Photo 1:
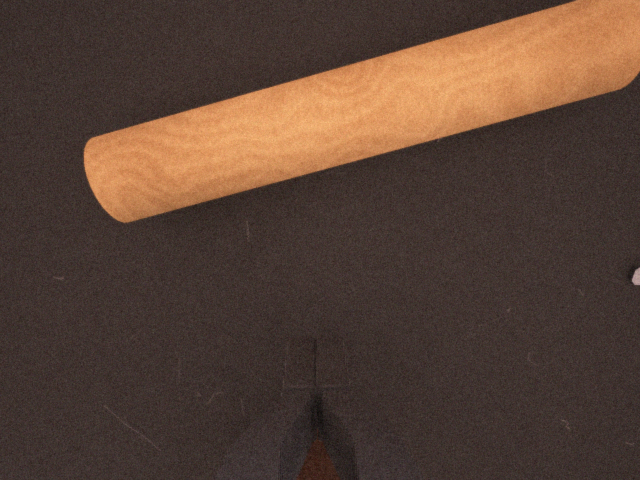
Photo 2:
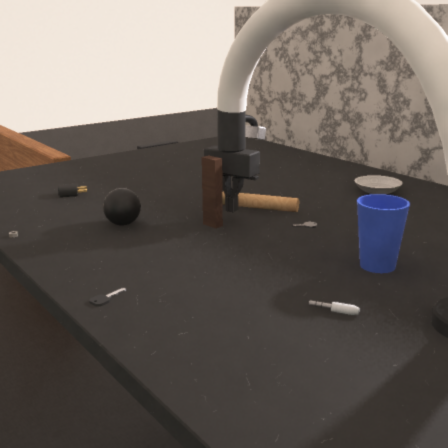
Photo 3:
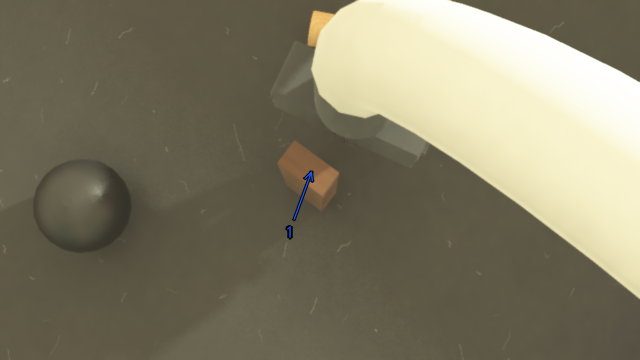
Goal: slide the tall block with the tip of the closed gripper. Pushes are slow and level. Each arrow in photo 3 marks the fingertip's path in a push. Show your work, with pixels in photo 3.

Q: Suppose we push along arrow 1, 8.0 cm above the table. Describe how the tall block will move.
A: Center of mass: [309, 179]
Path: [294, 219] to [311, 172]
The push is 8.0 cm up, and the edge of the base is 1.0 cm past the center of mass.
Tipping takes table friction over about 0.1, and most tables have more.
Answer: It starts to tip over.
